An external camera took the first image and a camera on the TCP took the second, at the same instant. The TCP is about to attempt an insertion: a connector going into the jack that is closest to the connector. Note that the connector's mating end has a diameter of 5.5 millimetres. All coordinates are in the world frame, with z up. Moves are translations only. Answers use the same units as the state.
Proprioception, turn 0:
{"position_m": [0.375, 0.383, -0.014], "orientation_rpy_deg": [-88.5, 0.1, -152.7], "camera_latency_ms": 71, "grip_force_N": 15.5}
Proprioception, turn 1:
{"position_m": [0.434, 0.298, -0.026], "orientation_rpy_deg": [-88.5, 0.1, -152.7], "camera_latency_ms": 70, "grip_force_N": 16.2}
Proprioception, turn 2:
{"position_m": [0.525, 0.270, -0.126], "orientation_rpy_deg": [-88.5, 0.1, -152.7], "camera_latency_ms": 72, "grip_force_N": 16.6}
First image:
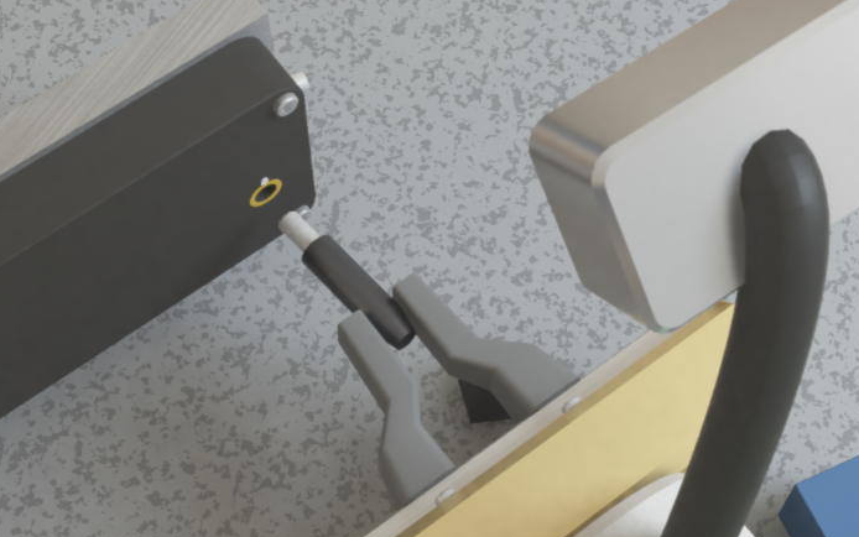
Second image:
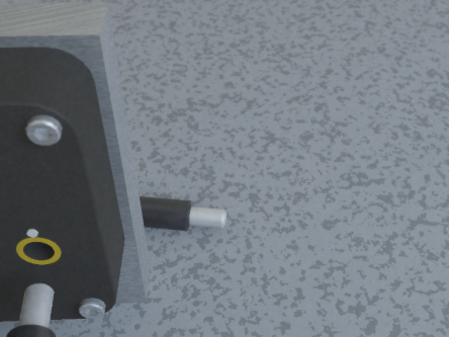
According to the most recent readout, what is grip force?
16.6 N
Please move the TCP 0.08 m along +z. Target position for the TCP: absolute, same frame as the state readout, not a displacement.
[0.525, 0.270, -0.046]
